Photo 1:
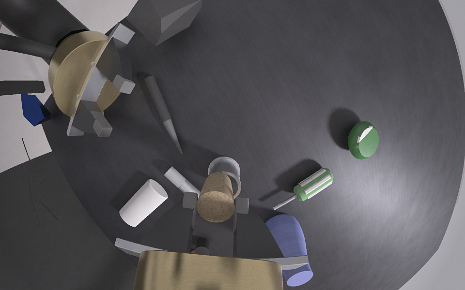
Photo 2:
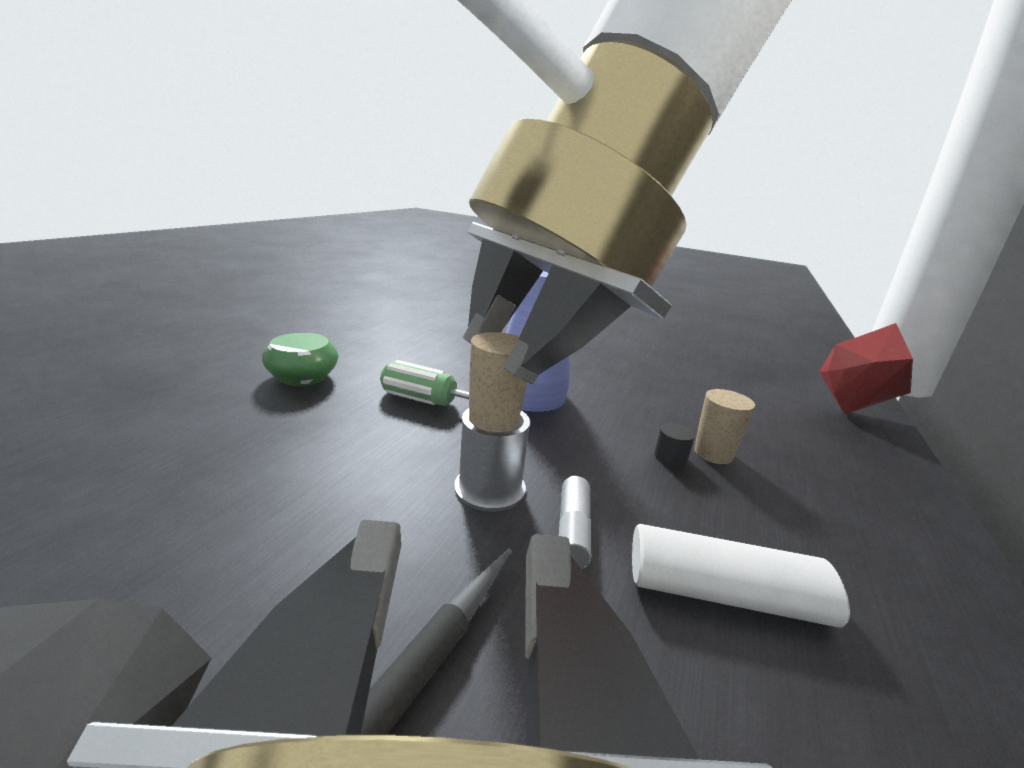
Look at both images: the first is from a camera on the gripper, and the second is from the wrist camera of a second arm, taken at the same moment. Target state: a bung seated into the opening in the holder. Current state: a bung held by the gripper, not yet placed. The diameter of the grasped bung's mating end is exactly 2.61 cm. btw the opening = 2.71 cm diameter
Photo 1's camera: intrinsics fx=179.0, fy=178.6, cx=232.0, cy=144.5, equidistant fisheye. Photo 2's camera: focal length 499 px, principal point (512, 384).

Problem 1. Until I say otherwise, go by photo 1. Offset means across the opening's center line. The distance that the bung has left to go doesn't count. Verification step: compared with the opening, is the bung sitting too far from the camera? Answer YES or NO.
NO
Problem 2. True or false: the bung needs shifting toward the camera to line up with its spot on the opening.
False
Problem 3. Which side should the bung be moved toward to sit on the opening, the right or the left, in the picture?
right
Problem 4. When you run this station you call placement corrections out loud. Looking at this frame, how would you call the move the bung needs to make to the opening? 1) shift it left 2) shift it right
2
